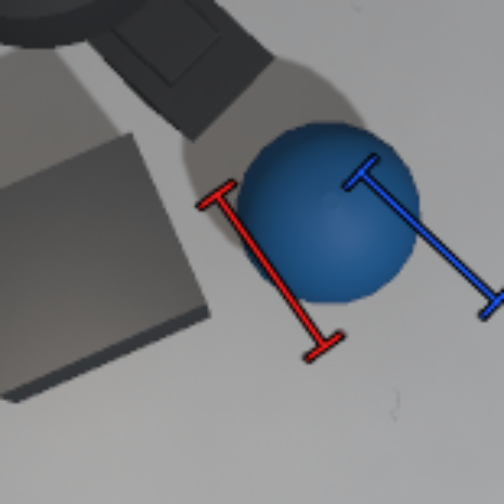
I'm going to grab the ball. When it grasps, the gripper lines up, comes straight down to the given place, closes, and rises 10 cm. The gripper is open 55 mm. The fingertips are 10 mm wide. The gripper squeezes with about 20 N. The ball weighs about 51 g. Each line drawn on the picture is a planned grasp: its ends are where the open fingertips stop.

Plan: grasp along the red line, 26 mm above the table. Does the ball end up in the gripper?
No.
